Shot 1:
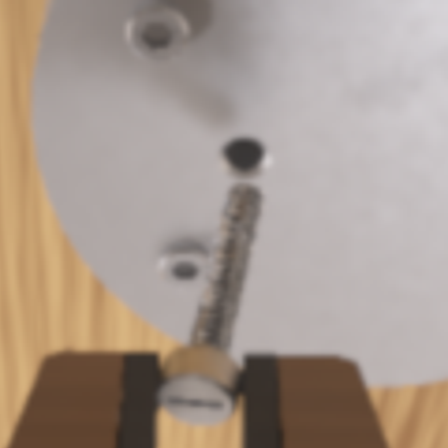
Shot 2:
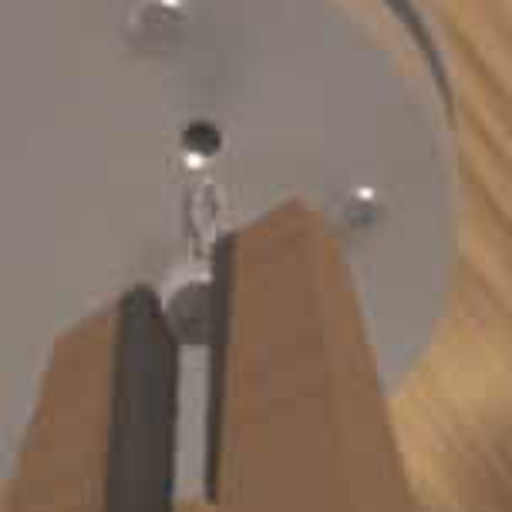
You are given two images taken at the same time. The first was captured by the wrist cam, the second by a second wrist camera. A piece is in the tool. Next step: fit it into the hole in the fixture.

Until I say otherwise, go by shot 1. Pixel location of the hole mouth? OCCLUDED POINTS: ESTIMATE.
x=244, y=158
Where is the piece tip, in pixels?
x=245, y=195
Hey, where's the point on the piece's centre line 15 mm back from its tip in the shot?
x=210, y=342
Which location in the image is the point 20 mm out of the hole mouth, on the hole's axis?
x=247, y=333
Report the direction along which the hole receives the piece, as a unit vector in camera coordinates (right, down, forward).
[0.00, -0.76, 0.65]
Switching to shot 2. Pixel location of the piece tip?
x=202, y=195
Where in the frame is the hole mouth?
x=201, y=143
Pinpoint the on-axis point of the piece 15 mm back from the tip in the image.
x=202, y=279
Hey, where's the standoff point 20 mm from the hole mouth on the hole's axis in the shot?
x=176, y=292
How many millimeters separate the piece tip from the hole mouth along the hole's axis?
6.0 mm
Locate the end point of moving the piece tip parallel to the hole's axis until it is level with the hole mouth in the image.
x=209, y=153
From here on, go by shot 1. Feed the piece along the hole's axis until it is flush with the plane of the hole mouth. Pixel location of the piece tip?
x=245, y=147
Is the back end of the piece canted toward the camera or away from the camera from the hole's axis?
Away
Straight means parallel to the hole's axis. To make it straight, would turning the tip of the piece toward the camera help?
No
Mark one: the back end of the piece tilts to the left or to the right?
left
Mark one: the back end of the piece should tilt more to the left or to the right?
right
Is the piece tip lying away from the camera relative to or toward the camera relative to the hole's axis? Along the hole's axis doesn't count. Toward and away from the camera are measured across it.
Toward
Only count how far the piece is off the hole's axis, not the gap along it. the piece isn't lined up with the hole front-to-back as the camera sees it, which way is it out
forward, toward the camera
